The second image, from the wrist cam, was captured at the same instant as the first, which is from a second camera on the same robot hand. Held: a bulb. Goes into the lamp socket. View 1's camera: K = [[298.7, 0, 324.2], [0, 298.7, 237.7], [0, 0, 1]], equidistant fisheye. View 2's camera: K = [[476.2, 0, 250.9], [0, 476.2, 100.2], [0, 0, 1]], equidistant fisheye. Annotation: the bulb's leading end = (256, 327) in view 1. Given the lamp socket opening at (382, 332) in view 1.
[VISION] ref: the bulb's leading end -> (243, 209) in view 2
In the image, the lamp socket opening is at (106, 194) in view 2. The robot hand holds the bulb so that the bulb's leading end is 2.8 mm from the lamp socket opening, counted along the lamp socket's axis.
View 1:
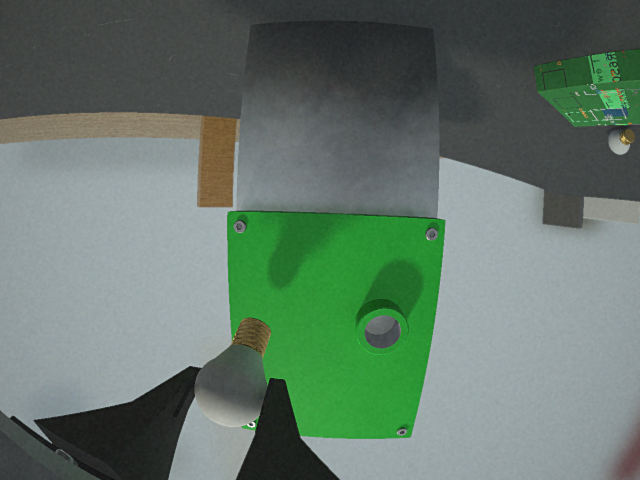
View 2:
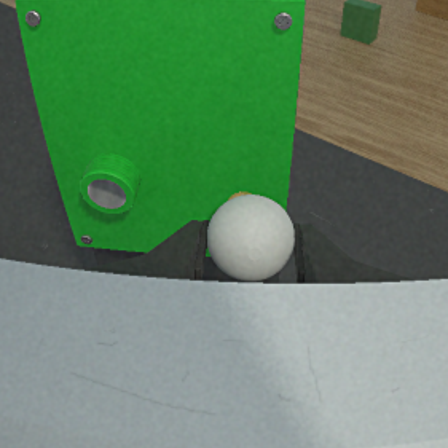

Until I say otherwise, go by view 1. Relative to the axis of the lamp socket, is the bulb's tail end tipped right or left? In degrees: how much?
Left, 2°
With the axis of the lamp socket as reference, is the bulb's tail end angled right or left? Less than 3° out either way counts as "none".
none
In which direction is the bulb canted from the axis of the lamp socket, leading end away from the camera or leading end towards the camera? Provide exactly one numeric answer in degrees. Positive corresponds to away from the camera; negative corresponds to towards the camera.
-29
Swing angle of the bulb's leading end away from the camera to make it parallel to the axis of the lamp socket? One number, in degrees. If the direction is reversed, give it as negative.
29
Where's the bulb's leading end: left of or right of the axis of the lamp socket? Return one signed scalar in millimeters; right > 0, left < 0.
-44.6
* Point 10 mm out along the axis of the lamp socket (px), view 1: (386, 345)
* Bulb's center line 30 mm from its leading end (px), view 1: (227, 402)
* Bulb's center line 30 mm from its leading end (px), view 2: (252, 243)
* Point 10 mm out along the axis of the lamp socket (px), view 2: (98, 216)
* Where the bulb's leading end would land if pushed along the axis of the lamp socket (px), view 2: (243, 203)
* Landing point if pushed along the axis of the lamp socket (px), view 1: (258, 324)
